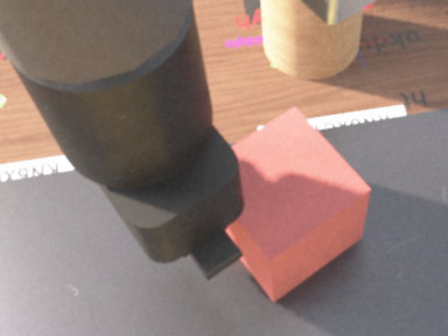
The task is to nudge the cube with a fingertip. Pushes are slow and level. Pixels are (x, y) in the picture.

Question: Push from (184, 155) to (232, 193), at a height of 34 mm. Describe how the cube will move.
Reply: It slides, and turns counterclockwise by about 20° (seen from above).
